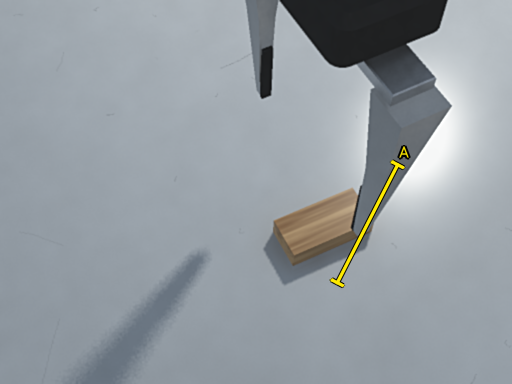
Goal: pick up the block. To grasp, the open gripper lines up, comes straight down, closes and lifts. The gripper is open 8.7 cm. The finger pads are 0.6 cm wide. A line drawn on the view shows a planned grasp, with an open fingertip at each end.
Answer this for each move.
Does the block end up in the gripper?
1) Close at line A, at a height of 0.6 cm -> No.
